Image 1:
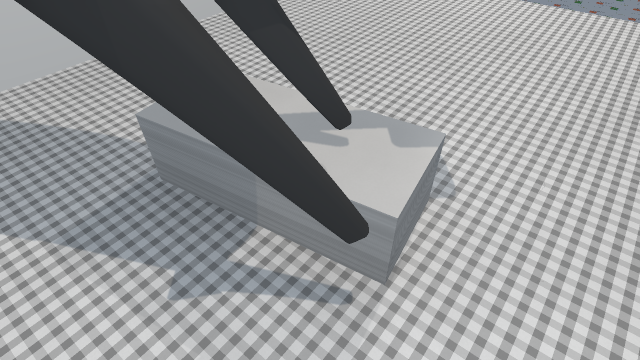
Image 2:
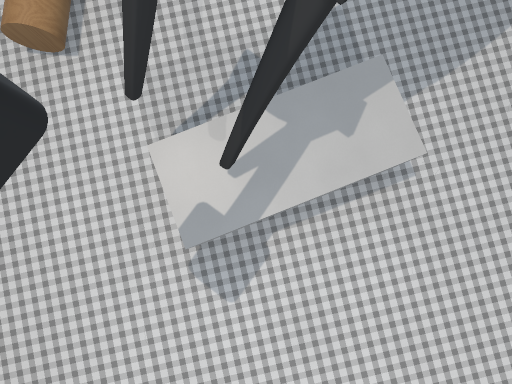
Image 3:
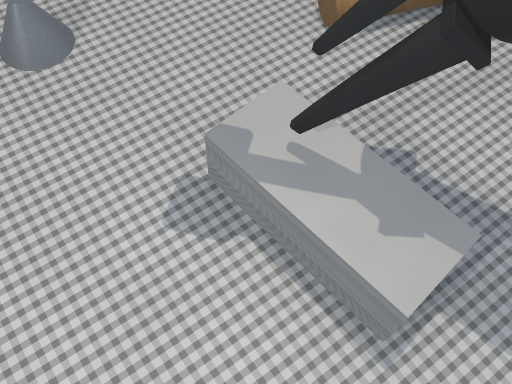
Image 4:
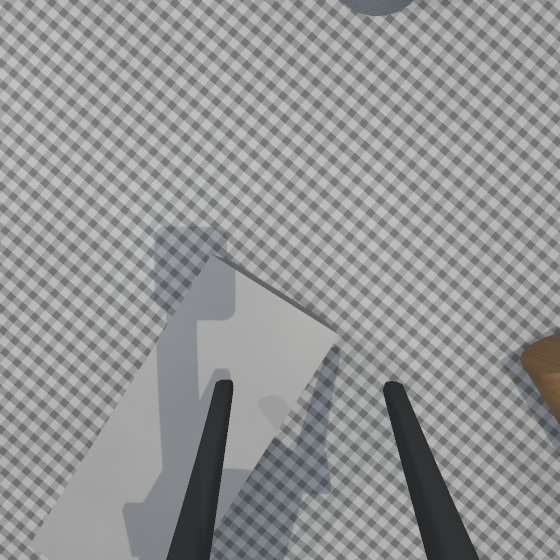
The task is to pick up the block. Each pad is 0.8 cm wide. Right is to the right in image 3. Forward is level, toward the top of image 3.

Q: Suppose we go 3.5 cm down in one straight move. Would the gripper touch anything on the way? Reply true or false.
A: true
